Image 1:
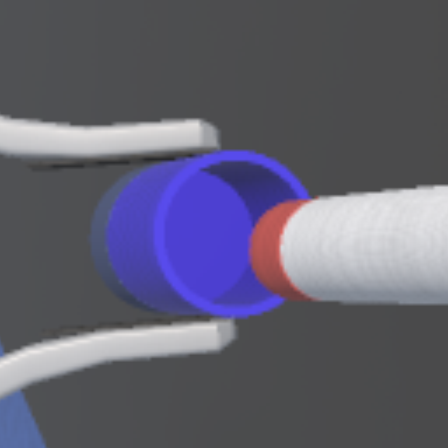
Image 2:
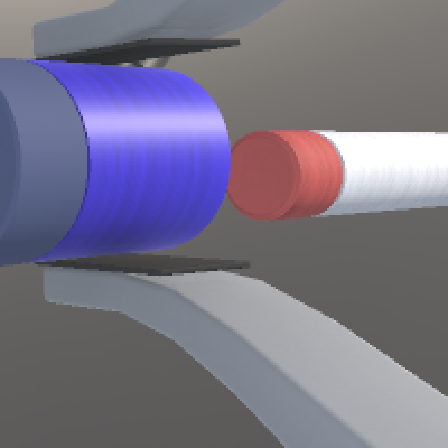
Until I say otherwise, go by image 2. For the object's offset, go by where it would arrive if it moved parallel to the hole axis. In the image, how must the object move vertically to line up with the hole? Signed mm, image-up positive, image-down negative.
+3 mm
